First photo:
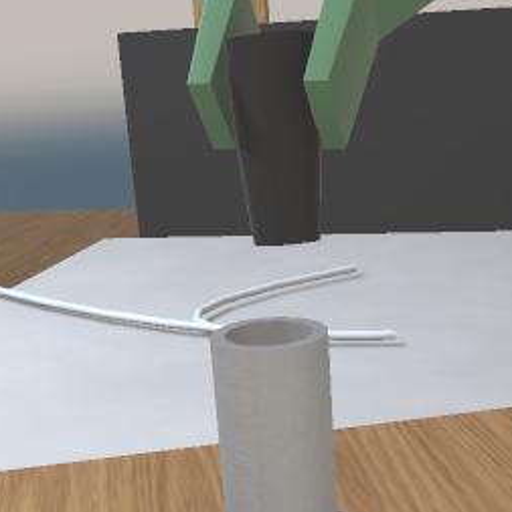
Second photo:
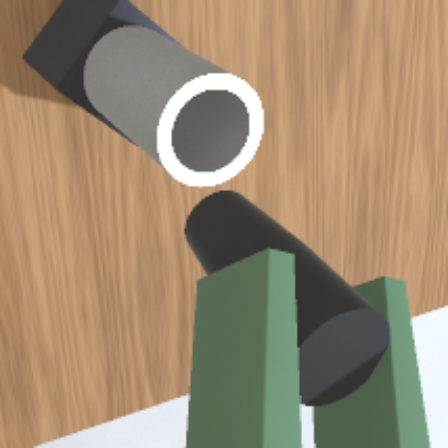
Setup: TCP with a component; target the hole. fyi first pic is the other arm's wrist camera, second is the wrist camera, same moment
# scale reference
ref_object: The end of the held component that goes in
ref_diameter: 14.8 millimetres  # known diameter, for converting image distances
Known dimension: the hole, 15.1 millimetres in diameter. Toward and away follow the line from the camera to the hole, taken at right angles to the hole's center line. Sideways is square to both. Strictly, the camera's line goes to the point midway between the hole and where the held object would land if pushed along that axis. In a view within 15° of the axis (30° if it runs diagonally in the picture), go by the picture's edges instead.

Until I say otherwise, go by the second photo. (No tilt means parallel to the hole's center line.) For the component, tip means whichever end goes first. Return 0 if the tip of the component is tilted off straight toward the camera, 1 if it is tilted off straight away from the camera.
0

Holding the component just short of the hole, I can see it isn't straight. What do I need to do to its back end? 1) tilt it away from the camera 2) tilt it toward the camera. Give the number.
2

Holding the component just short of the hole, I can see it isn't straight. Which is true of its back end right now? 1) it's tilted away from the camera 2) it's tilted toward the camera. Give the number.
1

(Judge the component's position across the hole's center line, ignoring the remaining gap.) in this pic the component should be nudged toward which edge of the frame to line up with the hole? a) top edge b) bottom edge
a

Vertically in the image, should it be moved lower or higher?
Higher

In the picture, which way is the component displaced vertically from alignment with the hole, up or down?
Down

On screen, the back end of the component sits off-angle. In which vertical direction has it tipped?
Down

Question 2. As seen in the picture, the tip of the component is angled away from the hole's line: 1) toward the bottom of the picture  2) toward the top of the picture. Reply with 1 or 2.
2

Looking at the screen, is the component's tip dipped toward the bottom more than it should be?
No
